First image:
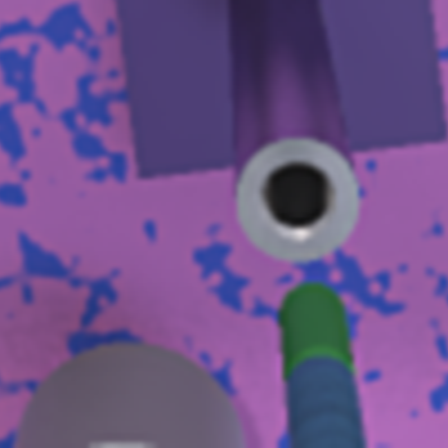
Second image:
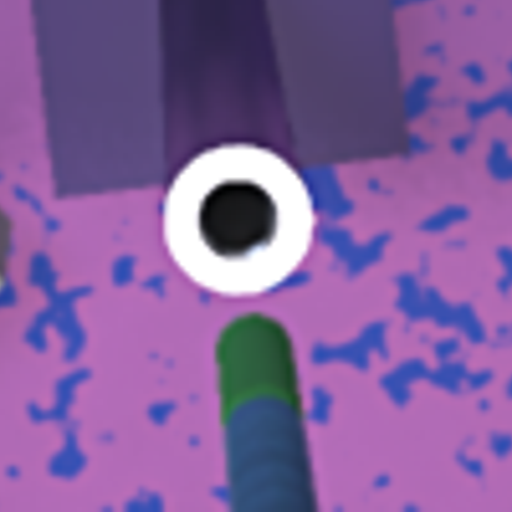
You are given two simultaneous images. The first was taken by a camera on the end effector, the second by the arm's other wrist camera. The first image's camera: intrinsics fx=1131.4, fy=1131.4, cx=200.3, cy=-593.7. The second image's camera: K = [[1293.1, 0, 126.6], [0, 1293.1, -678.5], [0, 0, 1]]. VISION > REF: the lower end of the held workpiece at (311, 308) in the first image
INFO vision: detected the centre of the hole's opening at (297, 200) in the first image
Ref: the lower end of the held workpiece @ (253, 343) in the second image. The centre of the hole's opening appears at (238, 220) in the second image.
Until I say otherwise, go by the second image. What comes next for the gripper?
It's lined up and straight, so slide it straight in.
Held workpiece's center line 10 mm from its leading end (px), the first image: (321, 392)
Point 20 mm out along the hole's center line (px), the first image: (315, 340)
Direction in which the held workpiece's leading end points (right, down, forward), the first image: [0.00, 0.00, 1.00]
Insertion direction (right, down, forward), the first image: [0.00, 0.00, 1.00]
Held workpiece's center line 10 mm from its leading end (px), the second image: (265, 438)
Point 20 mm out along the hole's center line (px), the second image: (257, 378)
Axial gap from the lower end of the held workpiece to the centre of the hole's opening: 16.0 mm
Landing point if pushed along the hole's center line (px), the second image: (238, 220)
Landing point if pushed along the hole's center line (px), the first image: (297, 199)
